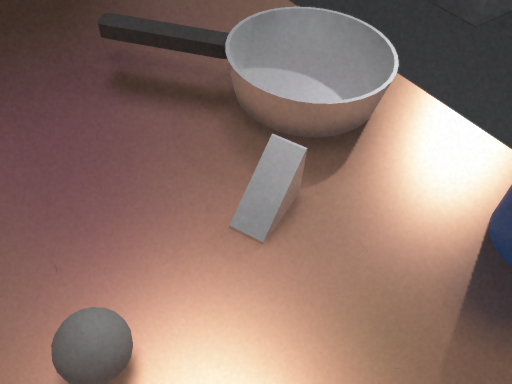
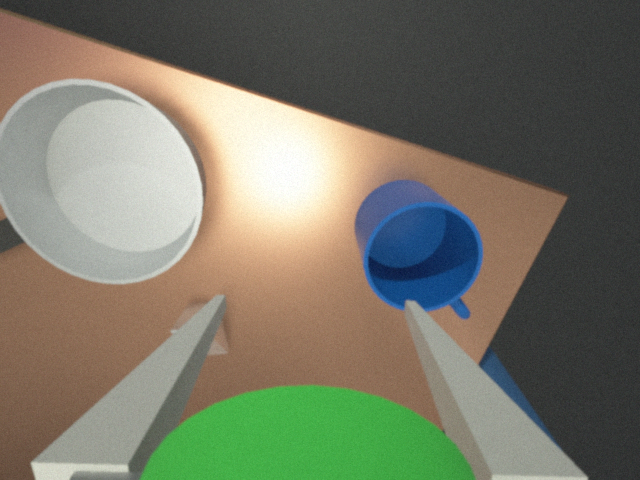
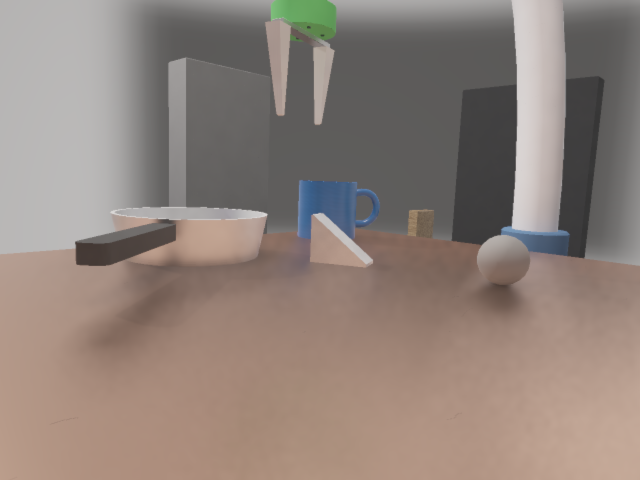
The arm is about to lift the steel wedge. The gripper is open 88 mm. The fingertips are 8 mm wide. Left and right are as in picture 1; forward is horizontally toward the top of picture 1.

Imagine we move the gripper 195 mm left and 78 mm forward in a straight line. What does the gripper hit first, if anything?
Nothing
